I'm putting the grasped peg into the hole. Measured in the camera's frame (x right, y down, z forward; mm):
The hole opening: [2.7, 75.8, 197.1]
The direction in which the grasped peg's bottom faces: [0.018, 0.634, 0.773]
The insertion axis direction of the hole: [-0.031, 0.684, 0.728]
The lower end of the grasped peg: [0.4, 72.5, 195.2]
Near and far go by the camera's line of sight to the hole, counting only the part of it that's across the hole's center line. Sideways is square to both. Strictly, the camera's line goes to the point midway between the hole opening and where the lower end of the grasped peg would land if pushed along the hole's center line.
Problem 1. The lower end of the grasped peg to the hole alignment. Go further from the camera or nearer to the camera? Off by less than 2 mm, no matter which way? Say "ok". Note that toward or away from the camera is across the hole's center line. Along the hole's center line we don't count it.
ok
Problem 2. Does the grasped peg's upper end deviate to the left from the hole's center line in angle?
yes
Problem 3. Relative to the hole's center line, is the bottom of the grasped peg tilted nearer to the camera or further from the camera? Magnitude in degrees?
4.1° further
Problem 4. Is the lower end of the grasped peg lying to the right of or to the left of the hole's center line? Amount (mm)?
3 mm left
